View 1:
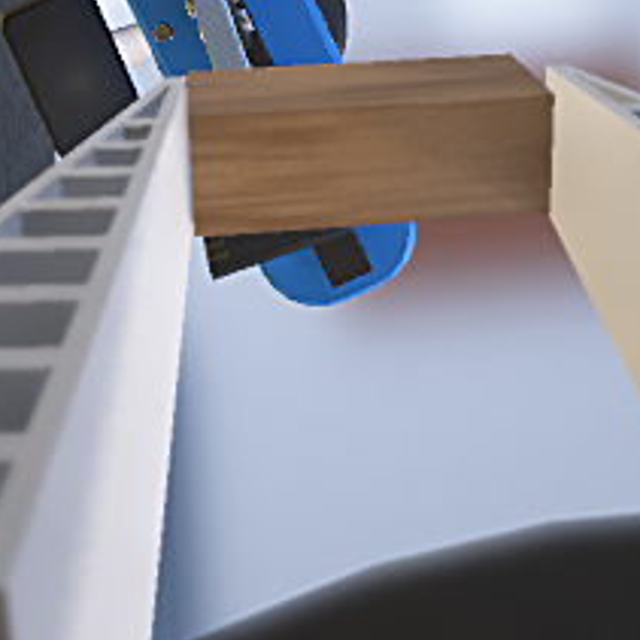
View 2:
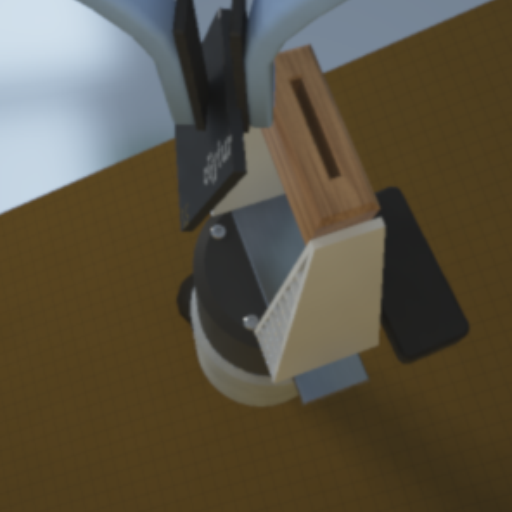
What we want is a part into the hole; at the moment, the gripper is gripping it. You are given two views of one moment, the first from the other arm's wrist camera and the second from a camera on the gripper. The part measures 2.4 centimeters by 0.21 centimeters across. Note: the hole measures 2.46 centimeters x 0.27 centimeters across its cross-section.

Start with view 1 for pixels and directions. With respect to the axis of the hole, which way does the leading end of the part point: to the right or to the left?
Right

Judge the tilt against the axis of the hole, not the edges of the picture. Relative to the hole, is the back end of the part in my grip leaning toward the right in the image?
No

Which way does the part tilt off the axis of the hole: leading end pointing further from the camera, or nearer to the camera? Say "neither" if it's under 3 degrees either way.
Further

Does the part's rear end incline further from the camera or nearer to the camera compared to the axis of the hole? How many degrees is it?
Nearer, 14 degrees

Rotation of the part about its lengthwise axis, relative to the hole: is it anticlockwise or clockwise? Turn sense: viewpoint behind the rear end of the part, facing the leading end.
Clockwise

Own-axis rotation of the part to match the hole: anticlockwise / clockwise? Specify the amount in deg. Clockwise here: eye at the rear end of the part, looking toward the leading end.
Anticlockwise, 14 degrees

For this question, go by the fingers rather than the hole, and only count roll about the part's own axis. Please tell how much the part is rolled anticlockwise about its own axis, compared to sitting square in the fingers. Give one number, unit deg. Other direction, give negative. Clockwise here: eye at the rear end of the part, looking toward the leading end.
+9

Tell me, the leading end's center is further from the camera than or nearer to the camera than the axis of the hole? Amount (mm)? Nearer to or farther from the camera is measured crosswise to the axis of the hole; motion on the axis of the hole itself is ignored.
Further, 29.4 mm

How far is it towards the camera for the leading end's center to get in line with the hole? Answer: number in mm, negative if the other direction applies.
+29.4
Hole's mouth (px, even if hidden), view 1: [354, 108]
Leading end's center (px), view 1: [282, 252]
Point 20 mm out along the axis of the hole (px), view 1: [331, 58]
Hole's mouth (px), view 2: [315, 126]
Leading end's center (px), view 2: [182, 166]
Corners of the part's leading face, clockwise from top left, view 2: [172, 103], [184, 104], [192, 232], [180, 232]
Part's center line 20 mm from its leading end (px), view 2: [210, 122]
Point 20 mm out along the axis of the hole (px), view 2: [332, 79]
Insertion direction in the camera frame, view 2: [-0.10, 0.29, 0.95]
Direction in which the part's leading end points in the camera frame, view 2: [-0.33, 0.24, 0.91]
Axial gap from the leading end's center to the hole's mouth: 20.3 mm
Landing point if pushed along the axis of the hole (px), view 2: [185, 204]
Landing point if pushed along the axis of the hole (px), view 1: [297, 330]

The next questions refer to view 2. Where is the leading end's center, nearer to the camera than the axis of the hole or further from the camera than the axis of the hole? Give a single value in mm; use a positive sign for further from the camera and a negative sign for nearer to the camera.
-22.9

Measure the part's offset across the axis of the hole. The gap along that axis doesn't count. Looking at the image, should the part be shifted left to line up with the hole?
No
